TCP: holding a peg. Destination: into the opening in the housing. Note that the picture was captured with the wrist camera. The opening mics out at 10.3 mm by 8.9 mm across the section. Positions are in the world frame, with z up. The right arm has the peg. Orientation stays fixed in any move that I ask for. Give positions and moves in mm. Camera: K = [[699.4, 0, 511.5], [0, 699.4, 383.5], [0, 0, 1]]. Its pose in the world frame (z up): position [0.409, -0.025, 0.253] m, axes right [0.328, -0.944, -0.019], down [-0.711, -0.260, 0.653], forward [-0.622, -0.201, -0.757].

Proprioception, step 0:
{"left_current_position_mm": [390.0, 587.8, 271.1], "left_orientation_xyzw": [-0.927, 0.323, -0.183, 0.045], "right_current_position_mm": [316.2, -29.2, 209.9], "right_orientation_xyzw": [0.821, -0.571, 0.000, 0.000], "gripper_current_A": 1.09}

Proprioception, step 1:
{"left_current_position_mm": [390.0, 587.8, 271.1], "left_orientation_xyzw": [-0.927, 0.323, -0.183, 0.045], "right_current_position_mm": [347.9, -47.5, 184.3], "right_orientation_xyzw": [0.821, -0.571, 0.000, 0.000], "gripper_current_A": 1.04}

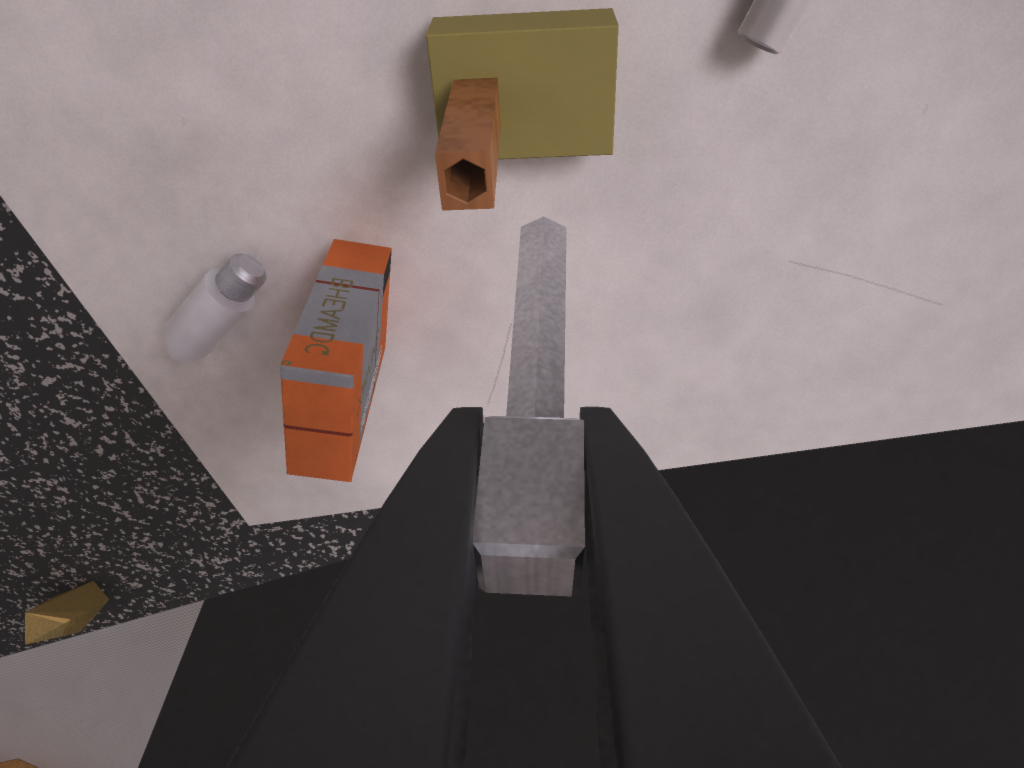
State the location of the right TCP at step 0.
[316.2, -29.2, 209.9]

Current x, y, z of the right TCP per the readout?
[347.9, -47.5, 184.3]

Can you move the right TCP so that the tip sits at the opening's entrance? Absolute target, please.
[334.3, -34.7, 144.6]

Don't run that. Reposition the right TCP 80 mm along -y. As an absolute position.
[347.9, -127.5, 184.3]

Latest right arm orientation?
[0.821, -0.571, 0.000, 0.000]
